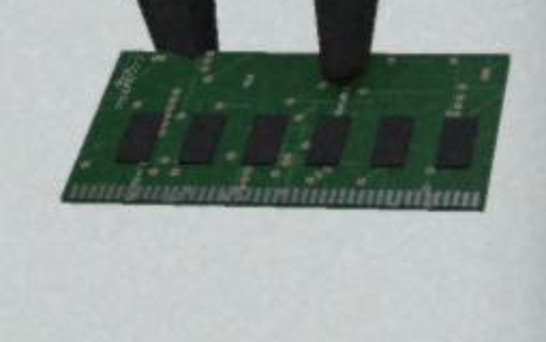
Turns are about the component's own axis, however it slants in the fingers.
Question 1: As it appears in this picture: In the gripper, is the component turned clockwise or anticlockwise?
clockwise

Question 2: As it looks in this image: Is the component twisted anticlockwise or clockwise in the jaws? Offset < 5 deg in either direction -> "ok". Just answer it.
clockwise
